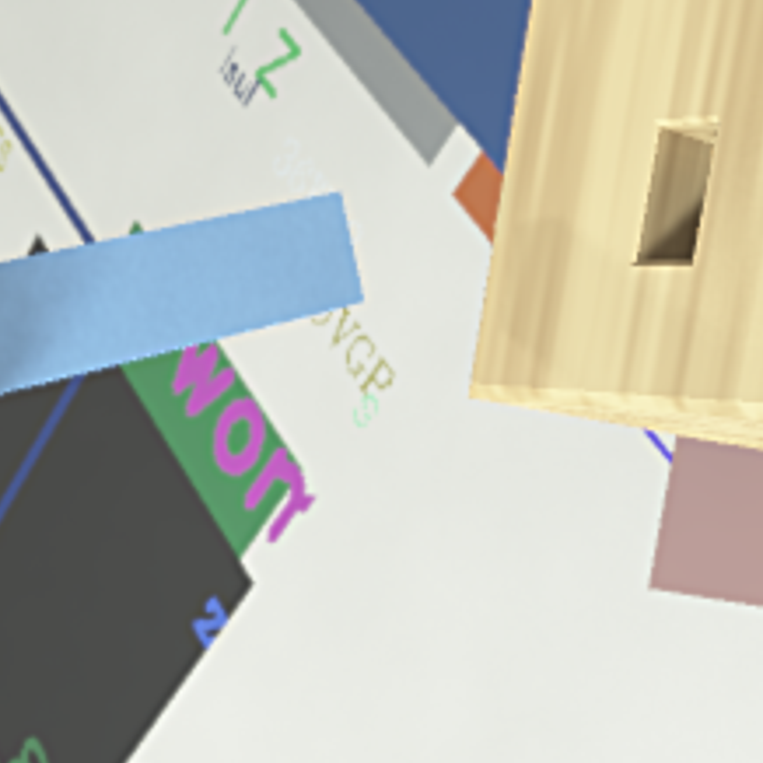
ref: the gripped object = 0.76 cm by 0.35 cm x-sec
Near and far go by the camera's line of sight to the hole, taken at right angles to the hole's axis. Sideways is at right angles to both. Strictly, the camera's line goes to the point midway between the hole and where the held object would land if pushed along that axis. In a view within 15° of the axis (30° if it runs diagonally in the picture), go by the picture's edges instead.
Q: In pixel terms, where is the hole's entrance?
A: [672, 192]
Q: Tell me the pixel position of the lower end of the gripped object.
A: [336, 251]
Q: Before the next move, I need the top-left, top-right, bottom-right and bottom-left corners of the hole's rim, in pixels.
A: [656, 125], [714, 121], [689, 260], [632, 260]
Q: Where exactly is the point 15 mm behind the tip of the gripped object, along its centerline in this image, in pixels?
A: [166, 290]
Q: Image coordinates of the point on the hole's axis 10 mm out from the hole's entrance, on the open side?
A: [572, 163]
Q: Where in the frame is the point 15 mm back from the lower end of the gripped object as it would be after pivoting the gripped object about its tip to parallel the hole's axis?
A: [169, 213]
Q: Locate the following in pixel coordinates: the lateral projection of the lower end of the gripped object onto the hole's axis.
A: [553, 157]
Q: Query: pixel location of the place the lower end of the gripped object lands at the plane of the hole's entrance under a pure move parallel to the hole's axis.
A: [453, 278]
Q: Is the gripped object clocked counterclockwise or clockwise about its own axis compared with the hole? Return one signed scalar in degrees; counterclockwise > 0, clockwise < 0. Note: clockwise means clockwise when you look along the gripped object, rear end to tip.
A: 11.5
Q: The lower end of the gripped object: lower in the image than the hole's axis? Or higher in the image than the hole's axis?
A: lower
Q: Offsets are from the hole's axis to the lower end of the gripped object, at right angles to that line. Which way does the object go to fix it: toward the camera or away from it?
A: Toward the camera, 16.7 mm.
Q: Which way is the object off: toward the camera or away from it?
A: Away from the camera, 16.7 mm.
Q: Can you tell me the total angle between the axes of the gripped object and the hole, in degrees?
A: 18.5
